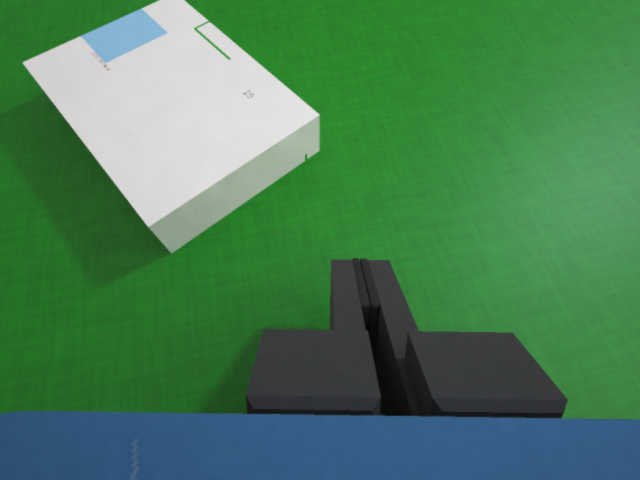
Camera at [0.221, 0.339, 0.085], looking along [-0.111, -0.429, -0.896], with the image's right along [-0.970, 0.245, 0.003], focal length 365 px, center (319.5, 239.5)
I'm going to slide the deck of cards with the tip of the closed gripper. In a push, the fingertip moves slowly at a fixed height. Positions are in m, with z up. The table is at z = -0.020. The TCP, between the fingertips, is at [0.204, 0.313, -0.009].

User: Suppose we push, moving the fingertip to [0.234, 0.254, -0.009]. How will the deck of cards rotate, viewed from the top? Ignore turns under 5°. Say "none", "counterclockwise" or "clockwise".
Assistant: none
